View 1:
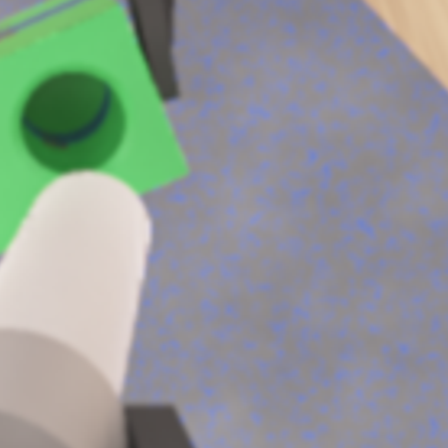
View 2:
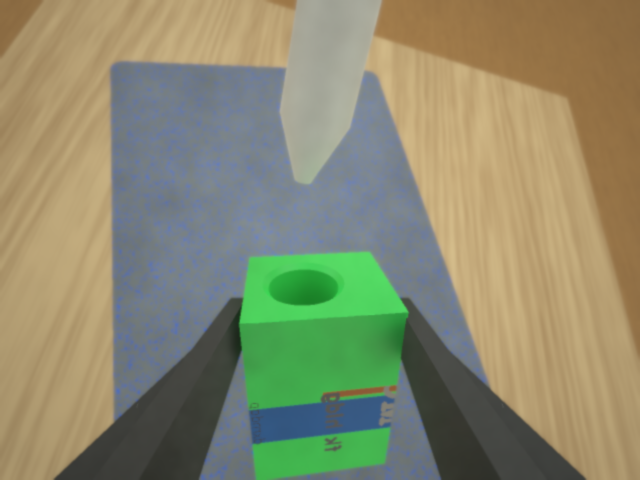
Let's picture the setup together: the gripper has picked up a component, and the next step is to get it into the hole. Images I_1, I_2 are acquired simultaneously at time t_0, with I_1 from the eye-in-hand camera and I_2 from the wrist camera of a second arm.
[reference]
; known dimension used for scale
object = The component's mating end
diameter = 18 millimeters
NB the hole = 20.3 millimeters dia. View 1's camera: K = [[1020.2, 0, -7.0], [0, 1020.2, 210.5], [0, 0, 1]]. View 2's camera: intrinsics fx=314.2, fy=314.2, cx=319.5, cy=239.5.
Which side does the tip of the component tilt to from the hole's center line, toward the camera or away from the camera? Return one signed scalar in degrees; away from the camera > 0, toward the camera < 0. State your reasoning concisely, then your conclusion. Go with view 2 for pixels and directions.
If it were straight, the component would be seen about 77° from end-on
It's seen about 75° from end-on
Its rear end leans 77 - 75 = 2° toward the camera, so its tip points away from the camera
Answer: 2
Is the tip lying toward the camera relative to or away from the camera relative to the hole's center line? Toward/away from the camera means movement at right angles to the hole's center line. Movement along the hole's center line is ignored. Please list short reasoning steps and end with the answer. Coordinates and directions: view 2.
View 2: tip at (302, 181), hole at (303, 281)
View 1: tip at (100, 199), hole at (73, 125)
Let g be the gap along the axis, d the offset away from view 2's camera, and s the offset to the right in view 2
s ≈ -0.1 mm
In view 2 it looks 27.2 mm out along the axis: 0.86 g + 0.52 d = 27.2
In view 1 it looks 12.7 mm out along the axis: 0.22 g + 0.98 d - 0.04 s = 12.7
Solving: g = 27.5 mm, d = 6.8 mm
Answer: Away
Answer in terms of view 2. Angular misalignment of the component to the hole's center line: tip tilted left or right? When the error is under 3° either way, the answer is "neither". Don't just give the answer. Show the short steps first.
Tip at (302, 181)
30 mm back along its center line: (327, 57)
If it were straight, that would be at (301, 54)
The difference has a component of 25.7 px right
At about 4.27 px/mm, that's 25.7 / 4.27 = 6.0 mm
Its rear end leans asin(6.0 / 30) = 12° that way, so its tip points left
Answer: Left
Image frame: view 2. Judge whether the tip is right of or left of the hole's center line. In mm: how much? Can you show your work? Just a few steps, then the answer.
Tip at (302, 181), hole at (303, 281)
Gap along the axis ≈ 27.6 mm
Pushed straight in, it lands at (303, 269)
Its miss has a component of 0.4 px left
Scale that way ≈ 3.35 px/mm
Offset = 0.4 / 3.35 = 0.1 mm
Answer: 0.1 mm left
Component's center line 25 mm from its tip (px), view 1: (81, 250)
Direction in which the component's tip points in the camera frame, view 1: [0.20, -0.30, 0.93]
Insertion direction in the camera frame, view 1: [0.00, -0.28, 0.96]
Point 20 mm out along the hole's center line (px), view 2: (303, 216)
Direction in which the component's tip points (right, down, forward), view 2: [-0.22, 0.88, 0.42]
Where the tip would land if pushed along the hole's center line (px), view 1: (85, 159)
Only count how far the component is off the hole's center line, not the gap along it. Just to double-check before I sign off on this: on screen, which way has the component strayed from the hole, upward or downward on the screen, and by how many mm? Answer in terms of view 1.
Downward, 6.5 mm
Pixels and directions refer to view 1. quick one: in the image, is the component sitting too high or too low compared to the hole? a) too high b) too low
b
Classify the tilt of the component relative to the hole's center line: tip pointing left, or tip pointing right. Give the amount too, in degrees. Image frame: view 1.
12° right
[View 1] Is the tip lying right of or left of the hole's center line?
Right
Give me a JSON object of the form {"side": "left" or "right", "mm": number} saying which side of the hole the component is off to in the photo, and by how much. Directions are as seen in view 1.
{"side": "right", "mm": 2.4}
